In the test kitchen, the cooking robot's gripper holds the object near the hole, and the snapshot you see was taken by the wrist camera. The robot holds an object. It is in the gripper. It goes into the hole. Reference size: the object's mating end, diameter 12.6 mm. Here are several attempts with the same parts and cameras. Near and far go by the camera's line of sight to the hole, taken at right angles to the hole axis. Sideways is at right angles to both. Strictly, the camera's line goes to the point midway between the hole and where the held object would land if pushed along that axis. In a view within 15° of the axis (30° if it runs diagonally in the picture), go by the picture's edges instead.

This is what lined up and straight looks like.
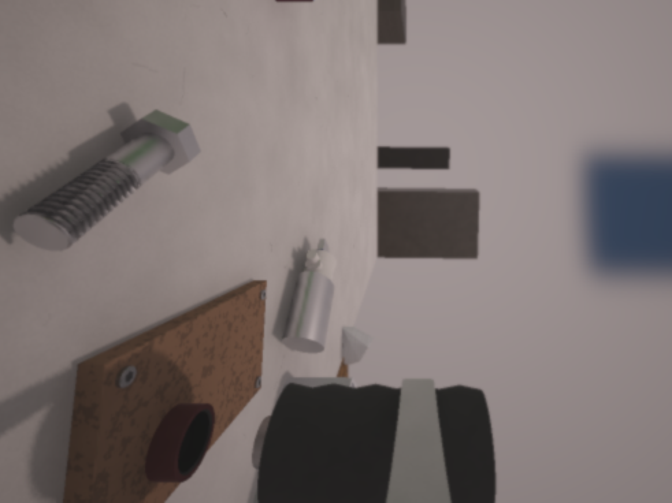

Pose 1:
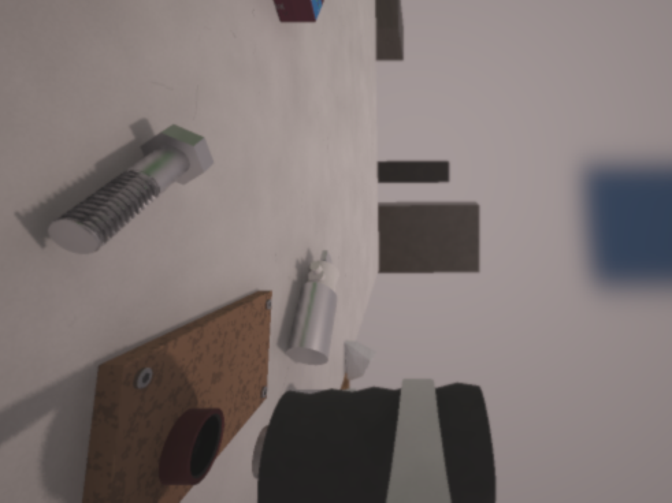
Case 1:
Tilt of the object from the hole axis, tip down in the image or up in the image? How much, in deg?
down, 2 degrees

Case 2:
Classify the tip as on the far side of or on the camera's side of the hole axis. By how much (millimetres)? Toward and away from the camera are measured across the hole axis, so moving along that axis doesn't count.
camera's side, 2.3 mm

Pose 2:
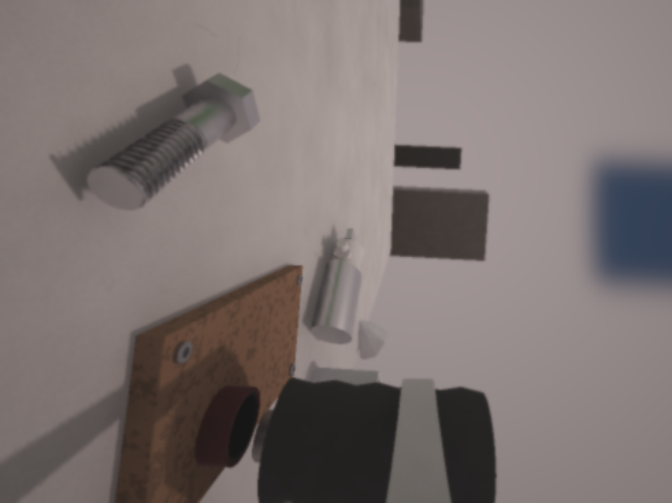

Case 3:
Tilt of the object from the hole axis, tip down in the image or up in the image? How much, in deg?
down, 1 degree

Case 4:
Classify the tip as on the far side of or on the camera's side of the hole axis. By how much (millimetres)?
far side, 8.0 mm

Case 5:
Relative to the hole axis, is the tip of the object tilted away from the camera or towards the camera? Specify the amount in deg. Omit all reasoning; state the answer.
towards, 2 degrees

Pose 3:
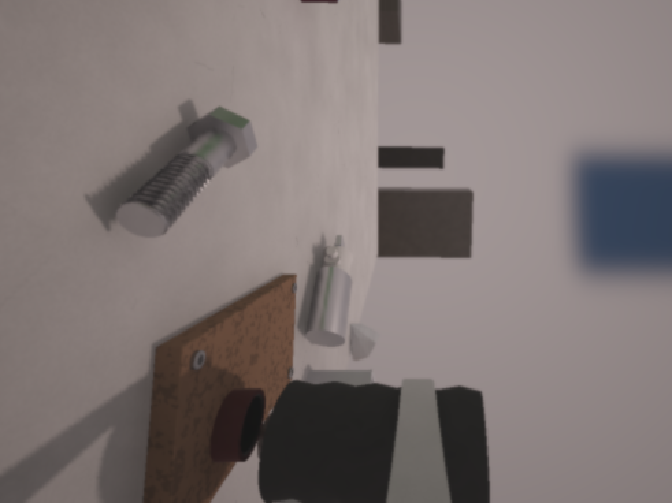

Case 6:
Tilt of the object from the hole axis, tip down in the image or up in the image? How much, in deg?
up, 3 degrees

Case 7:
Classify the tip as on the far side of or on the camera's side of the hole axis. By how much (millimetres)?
far side, 2.4 mm

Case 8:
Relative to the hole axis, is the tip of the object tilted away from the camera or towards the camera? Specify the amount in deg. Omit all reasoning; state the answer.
away, 7 degrees

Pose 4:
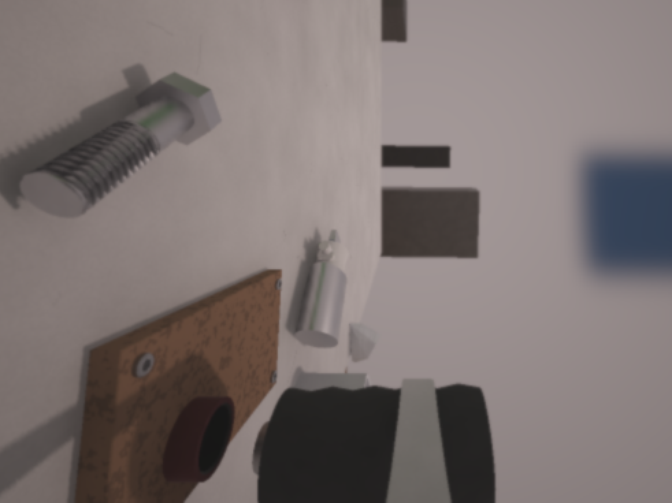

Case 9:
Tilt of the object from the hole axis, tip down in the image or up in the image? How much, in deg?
down, 1 degree

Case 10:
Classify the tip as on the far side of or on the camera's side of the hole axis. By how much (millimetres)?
far side, 13.0 mm

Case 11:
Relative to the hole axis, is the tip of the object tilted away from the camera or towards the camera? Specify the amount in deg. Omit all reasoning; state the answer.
away, 2 degrees

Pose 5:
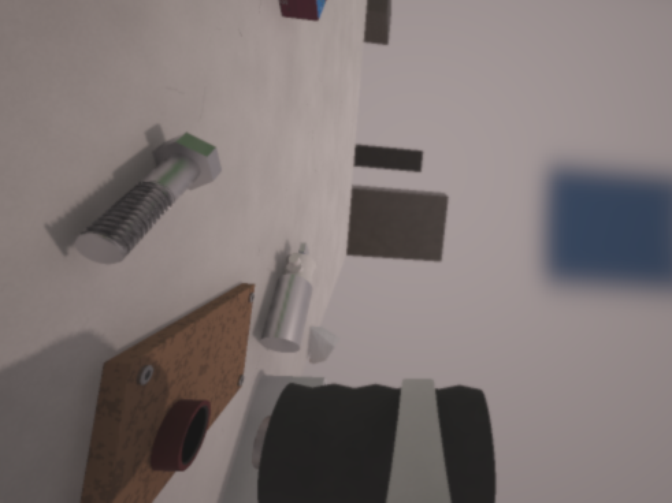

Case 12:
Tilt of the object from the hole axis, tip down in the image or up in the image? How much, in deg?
0 degrees

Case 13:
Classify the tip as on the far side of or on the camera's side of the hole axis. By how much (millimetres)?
camera's side, 13.8 mm

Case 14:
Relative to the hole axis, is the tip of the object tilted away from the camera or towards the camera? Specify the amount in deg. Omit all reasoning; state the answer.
away, 7 degrees
